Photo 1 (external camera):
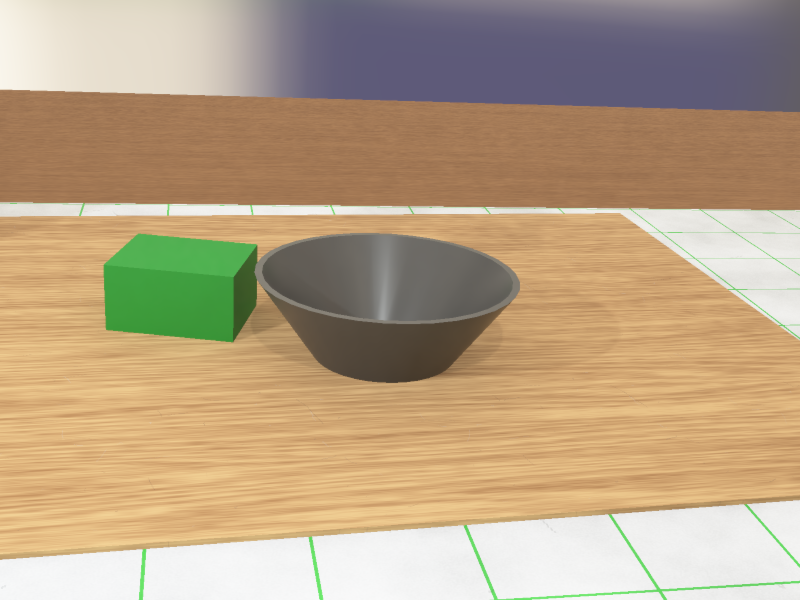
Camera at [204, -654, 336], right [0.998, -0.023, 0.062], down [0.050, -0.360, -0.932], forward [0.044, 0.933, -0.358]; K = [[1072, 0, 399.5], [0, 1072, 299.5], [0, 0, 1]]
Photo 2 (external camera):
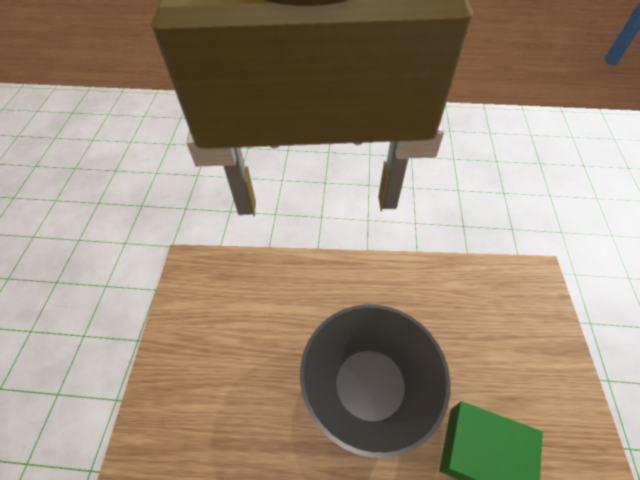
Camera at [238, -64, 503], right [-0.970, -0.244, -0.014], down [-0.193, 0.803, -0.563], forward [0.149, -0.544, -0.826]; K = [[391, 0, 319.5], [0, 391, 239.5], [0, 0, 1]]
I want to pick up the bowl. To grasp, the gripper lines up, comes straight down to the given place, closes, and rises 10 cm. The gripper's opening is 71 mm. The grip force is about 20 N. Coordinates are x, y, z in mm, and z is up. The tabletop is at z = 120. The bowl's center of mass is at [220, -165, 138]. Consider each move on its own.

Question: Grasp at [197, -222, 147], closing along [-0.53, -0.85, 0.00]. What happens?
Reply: It swings in the fingers, since they grip too far from its center of mass.

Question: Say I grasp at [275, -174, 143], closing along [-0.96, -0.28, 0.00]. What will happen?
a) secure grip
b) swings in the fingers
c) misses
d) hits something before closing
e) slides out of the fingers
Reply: b
